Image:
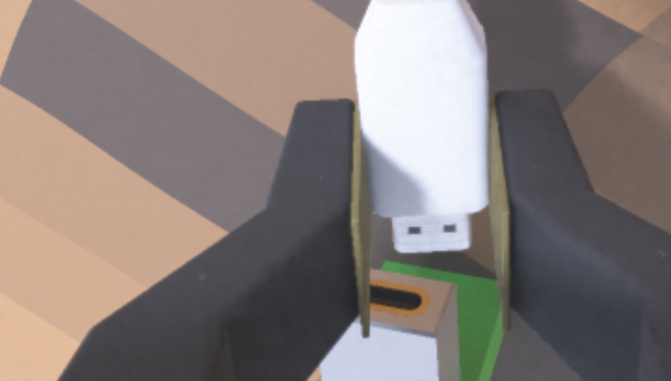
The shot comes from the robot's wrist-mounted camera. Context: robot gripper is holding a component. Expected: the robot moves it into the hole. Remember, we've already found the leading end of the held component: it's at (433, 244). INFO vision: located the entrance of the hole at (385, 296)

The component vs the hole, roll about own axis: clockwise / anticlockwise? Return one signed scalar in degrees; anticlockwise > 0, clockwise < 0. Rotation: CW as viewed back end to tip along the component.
18

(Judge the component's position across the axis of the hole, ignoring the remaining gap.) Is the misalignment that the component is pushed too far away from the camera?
No

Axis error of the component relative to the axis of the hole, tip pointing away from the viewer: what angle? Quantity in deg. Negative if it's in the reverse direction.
0

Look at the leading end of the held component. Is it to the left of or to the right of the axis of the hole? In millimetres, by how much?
Right, 5.6 mm

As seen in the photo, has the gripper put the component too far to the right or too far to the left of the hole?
It has put it too far to the right.

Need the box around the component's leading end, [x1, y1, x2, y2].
[394, 234, 472, 254]

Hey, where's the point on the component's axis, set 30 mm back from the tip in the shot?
(417, 6)

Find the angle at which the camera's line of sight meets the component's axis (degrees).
46°

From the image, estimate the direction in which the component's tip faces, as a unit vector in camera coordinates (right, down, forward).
[0.05, 0.85, 0.52]

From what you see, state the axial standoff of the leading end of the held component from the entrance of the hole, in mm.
9.4 mm

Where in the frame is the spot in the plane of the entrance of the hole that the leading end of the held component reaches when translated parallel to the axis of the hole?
(436, 308)

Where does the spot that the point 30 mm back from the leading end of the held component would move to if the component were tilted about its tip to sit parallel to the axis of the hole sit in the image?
(419, 6)
